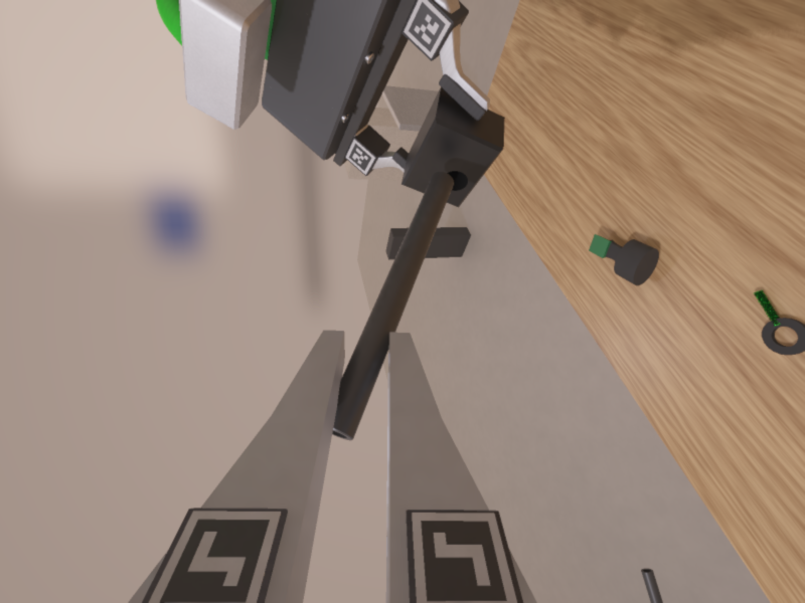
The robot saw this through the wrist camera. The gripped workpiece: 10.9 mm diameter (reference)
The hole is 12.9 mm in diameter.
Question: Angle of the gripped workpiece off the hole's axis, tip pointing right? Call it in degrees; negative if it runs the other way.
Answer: 9.9
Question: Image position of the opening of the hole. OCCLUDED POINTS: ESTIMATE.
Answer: (455, 181)
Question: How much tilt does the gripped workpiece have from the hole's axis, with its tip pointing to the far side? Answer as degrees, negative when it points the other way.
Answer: 2.8
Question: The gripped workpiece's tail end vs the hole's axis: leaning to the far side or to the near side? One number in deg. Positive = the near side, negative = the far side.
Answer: 2.8
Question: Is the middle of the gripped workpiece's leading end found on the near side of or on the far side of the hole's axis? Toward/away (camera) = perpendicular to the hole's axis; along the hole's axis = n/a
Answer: Near side
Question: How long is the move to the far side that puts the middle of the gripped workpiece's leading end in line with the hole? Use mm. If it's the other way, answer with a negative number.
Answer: 9.9
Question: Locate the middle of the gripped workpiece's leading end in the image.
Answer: (442, 181)
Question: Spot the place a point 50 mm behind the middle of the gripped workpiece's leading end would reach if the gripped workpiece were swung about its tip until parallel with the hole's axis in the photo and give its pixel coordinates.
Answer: (429, 270)
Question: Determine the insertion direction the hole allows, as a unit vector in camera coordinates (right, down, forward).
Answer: [0.16, -0.86, 0.48]
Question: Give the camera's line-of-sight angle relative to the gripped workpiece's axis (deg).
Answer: 41.1°
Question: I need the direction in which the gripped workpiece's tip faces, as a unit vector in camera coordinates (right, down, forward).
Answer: [0.32, -0.80, 0.50]
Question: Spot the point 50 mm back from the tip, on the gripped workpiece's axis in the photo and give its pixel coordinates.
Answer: (408, 262)
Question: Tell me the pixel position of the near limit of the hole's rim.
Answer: (456, 170)
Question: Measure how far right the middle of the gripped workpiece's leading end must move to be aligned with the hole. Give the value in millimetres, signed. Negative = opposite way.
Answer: 6.1
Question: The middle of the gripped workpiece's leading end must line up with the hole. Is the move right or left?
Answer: Right
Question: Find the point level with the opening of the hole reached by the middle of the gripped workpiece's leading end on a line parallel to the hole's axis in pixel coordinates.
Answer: (444, 163)
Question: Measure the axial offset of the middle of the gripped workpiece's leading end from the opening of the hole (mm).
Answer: 12.1 mm
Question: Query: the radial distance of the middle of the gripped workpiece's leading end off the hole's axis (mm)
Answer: 11.6 mm
